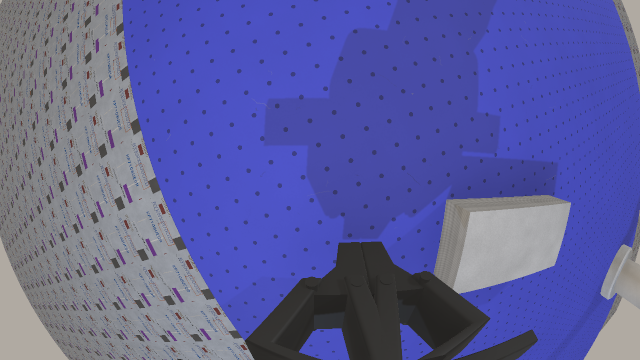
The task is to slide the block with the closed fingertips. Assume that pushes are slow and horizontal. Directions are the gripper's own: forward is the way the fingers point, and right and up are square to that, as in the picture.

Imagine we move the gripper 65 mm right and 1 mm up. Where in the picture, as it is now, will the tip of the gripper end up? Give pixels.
(475, 248)

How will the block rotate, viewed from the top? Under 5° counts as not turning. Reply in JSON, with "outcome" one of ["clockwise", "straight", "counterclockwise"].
{"outcome": "straight"}

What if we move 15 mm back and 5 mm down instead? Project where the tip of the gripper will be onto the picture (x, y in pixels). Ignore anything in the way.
(360, 293)
